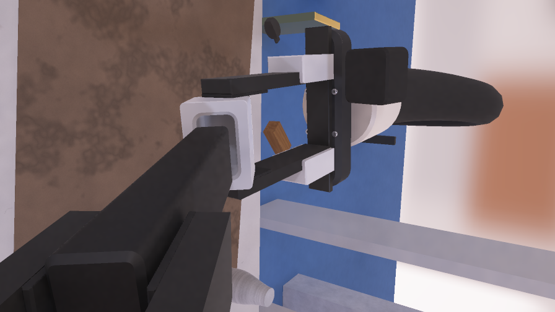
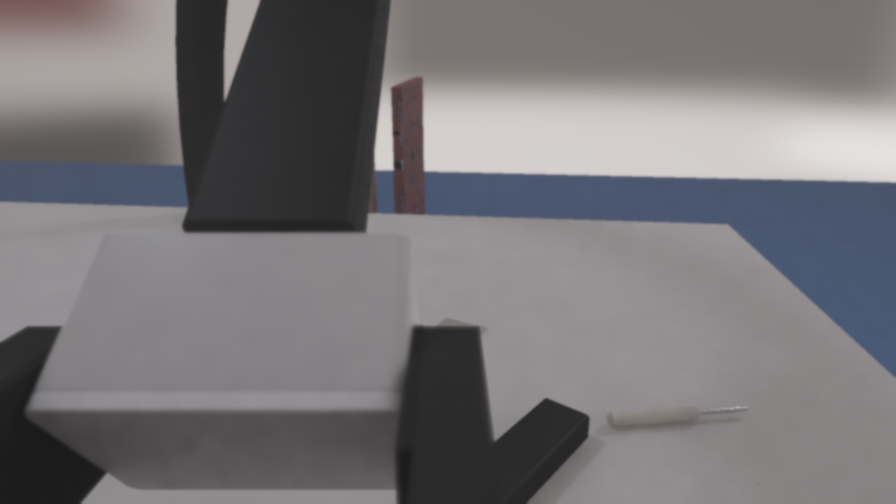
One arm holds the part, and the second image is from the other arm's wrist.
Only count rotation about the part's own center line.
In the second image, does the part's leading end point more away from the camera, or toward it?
Toward

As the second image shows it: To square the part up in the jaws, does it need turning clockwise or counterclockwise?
Counterclockwise
